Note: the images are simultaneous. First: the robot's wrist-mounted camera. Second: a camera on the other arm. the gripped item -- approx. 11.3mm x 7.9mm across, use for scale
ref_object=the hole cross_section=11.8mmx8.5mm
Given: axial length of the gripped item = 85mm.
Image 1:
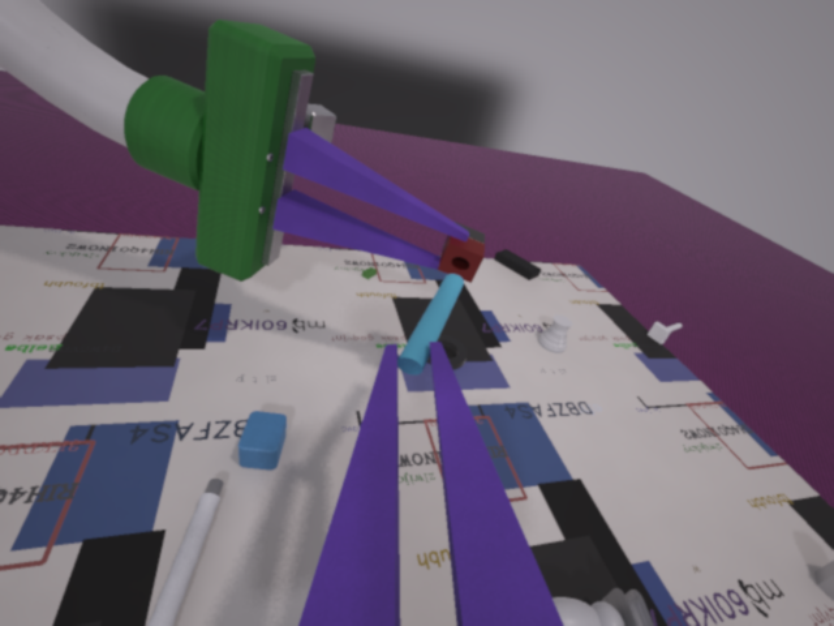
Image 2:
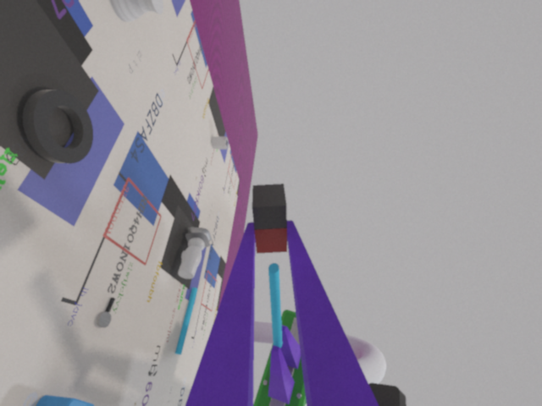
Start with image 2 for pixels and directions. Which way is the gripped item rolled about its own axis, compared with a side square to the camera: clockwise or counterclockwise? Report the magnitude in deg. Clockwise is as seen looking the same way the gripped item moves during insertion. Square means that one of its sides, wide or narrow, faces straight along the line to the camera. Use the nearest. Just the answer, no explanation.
Counterclockwise, 10°
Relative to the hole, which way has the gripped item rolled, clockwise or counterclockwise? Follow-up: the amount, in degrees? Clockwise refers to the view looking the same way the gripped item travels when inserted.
Counterclockwise, 10°
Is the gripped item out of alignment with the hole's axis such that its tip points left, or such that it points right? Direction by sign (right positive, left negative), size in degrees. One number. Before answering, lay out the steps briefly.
Tip at [273, 268]
50 mm back along its center line: [276, 315]
If it were straight, that would be at [275, 307]
The difference has a component of 0.1 px right
At about 1.21 px/mm, that's 0.1 / 1.21 = 0.1 mm
Its tail end leans asin(0.1 / 50) = 0° that way
Answer: 0
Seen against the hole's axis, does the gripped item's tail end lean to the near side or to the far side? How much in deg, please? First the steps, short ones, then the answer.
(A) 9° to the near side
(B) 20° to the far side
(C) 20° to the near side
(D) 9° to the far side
Tip at [273, 268]
50 mm back along its center line: [276, 315]
If it were straight, that would be at [275, 307]
The difference has a component of 8.7 px to the near side
At about 1.1 px/mm, that's 8.7 / 1.1 = 7.9 mm
Its tail end leans asin(7.9 / 50) = 9° that way, so its tip points to the far side
Answer: A
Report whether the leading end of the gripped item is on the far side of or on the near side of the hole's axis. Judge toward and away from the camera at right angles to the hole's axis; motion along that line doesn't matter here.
Near side
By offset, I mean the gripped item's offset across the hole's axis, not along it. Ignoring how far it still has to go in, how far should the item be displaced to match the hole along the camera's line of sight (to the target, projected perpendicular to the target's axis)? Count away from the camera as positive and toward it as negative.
+2.5 mm
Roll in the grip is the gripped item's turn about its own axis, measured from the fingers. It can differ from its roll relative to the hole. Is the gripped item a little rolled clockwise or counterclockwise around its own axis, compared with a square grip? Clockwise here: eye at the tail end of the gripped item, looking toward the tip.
Clockwise
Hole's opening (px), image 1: [460, 263]
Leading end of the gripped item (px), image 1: [454, 280]
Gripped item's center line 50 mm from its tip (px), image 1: [431, 323]
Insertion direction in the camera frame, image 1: [0.14, -0.53, 0.83]
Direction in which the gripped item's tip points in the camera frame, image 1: [0.29, -0.47, 0.84]
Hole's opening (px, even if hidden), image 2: [271, 240]
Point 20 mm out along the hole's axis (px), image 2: [272, 260]
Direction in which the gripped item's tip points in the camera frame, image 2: [-0.05, -0.89, -0.46]
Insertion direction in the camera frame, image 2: [-0.04, -0.80, -0.60]
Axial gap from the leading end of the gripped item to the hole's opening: 25.8 mm
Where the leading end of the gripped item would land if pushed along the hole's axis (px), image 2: [272, 242]
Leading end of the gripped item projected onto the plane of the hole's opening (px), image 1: [457, 261]
